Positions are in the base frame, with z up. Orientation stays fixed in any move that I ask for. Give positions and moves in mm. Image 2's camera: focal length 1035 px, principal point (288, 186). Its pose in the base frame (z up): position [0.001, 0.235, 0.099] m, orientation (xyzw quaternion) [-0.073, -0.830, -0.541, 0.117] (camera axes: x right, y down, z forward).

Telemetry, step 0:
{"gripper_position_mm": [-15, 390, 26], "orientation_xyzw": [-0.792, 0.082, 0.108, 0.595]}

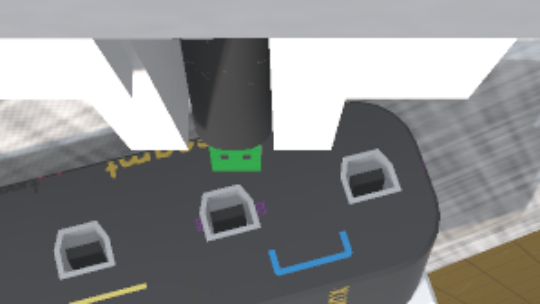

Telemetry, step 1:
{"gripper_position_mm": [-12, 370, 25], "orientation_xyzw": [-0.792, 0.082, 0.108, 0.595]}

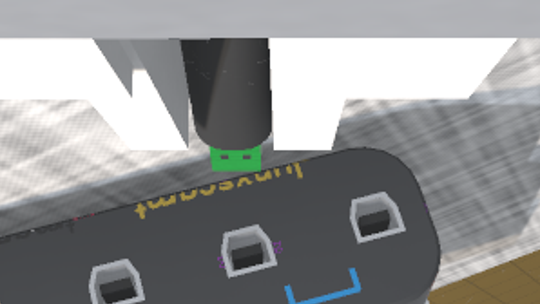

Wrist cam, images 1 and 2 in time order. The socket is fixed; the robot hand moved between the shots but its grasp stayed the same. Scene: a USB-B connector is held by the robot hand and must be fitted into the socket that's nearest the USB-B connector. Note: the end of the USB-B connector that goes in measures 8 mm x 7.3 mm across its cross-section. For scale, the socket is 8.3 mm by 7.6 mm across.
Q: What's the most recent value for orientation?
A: [-0.792, 0.082, 0.108, 0.595]
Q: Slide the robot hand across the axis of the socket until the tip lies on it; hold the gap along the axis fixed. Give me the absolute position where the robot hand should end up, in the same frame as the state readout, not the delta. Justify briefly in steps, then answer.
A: Now at [-12, 370, 25]
Move by [0, 0, 1]
x: -12 + 0 = -12
y: 370 + 0 = 370
z: 25 + 1 = 26
Answer: [-12, 370, 26]
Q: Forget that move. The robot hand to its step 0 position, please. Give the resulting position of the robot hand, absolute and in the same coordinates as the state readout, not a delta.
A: [-15, 390, 26]
